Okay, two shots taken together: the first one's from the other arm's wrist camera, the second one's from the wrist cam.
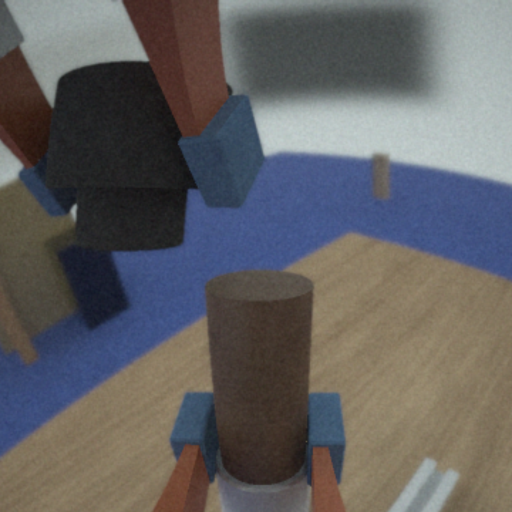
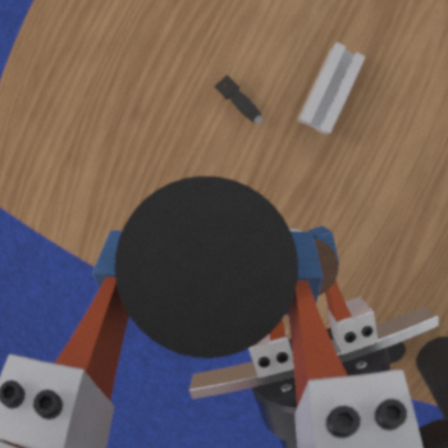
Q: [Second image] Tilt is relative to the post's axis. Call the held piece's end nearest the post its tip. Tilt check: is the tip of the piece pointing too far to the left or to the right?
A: left

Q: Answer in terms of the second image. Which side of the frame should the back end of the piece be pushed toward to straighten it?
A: Left
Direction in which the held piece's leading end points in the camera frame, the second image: [-0.09, 0.13, 0.99]
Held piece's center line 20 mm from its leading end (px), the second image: (207, 264)
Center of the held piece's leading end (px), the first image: (129, 242)
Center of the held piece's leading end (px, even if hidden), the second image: (208, 260)

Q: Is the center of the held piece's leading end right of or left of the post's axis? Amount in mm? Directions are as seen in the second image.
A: 31 mm left

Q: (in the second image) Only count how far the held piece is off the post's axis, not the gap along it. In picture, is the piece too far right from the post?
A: No
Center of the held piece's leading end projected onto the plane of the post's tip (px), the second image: (209, 258)
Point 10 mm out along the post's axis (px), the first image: (259, 226)
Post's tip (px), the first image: (259, 283)
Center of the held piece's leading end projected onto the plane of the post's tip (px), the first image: (132, 268)

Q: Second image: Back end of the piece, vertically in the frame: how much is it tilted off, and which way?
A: 5°, up

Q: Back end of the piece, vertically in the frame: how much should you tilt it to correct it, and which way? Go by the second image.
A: 5°, down

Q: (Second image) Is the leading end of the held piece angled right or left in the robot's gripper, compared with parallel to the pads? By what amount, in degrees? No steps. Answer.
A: 5° left
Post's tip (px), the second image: (309, 268)
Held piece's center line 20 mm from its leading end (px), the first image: (136, 148)

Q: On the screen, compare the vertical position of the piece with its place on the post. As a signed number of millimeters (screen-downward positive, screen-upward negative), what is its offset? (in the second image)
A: -3 mm
